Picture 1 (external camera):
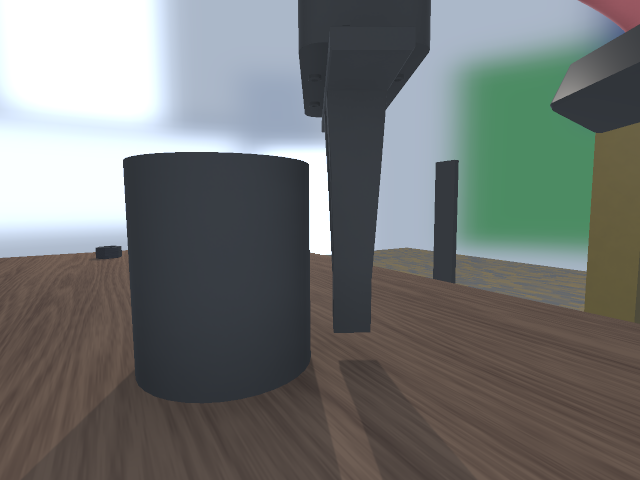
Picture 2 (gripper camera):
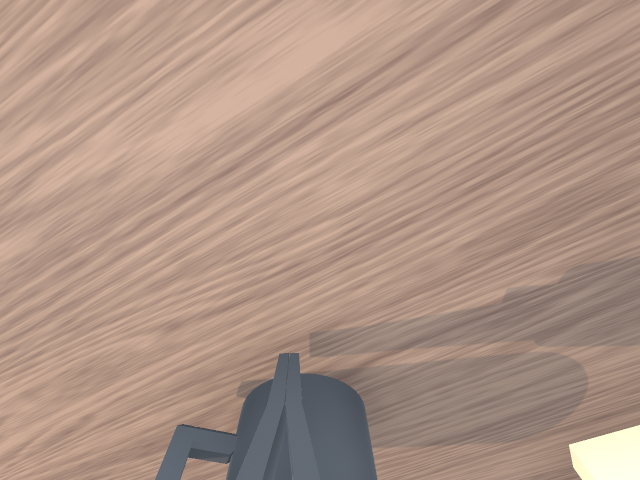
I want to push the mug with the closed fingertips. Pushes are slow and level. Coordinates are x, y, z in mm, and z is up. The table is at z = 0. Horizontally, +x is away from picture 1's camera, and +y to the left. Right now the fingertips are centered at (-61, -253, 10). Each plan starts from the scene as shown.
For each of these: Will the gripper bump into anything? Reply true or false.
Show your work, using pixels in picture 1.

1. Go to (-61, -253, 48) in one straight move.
Path of the gripper's tip: (351, 329) to (351, 242)
Height above the table: 10 mm to 48 mm
Nothing is in the way.
Answer: false

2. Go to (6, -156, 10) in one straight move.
Path of the gripper's tip: (351, 329) to (186, 293)
Height above the table: 10 mm to 10 mm
After 12 mm, a finger hits the mug at (306, 165).
Answer: true

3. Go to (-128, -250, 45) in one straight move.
Path of the gripper's tip: (351, 329) to (365, 281)
Height above the table: 10 mm to 45 mm
Nothing is in the way.
Answer: false
